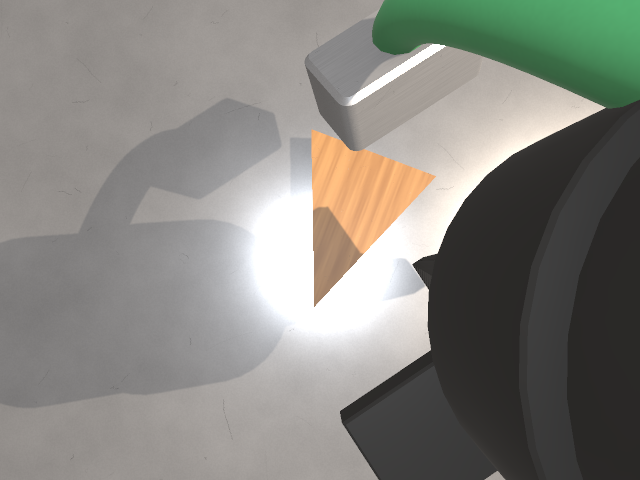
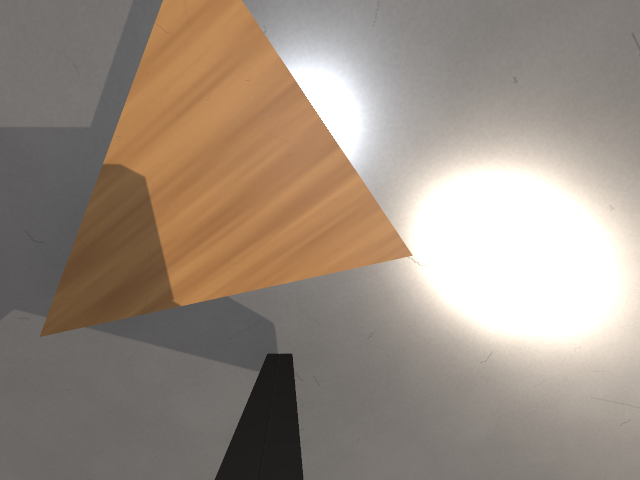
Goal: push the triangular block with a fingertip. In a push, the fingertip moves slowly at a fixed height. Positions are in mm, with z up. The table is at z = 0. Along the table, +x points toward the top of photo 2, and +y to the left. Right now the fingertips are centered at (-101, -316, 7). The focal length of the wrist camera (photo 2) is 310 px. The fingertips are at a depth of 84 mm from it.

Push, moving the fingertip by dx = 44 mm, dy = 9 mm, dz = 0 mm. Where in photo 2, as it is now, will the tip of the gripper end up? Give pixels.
(232, 218)

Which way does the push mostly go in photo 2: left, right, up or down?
up

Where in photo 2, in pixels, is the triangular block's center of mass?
(220, 197)

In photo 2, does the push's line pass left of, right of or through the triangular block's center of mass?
Through it

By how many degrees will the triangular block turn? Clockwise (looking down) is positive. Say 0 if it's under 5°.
0
